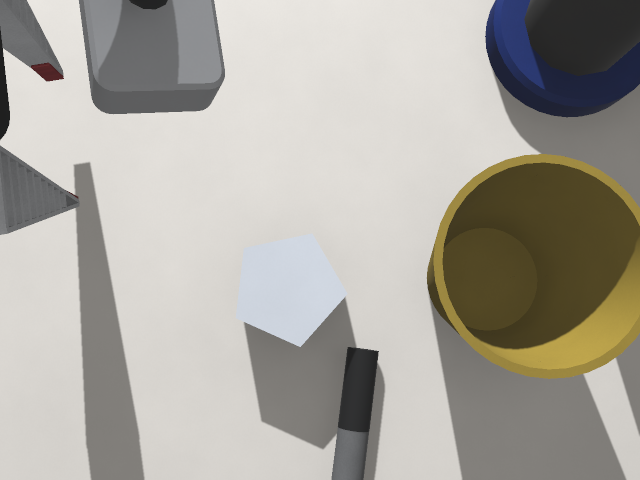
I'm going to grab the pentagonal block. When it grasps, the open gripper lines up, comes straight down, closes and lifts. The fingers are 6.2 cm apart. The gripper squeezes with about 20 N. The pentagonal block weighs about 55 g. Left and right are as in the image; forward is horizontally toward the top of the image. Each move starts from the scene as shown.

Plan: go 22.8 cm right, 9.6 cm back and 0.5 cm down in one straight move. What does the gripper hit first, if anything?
The pentagonal block

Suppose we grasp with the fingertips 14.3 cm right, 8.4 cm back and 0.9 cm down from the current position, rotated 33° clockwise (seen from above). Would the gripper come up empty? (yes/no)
yes

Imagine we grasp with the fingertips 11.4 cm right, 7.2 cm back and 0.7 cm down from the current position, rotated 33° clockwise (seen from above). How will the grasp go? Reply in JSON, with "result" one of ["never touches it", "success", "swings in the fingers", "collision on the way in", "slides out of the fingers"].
{"result": "success"}

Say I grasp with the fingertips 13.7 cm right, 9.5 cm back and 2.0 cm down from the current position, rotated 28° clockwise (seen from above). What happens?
It slips out as the fingers close.

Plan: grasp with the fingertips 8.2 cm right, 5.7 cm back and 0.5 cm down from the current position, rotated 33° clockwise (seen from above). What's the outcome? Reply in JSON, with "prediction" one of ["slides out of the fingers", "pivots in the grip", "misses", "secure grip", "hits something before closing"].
{"prediction": "misses"}

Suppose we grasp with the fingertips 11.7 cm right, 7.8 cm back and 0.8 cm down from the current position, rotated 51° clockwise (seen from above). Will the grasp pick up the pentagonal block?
Yes

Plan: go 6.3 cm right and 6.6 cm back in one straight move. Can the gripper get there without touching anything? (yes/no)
yes

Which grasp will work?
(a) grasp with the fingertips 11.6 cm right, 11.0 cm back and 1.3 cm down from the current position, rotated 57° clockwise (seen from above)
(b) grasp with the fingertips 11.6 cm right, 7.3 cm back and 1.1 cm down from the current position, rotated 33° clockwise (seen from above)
(b)

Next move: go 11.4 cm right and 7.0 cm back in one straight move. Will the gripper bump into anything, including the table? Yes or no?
Yes

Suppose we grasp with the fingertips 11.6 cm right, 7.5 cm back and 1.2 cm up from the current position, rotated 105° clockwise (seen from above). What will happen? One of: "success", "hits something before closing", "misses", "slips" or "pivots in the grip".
misses

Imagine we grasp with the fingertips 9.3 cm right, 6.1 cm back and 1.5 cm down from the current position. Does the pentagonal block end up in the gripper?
No
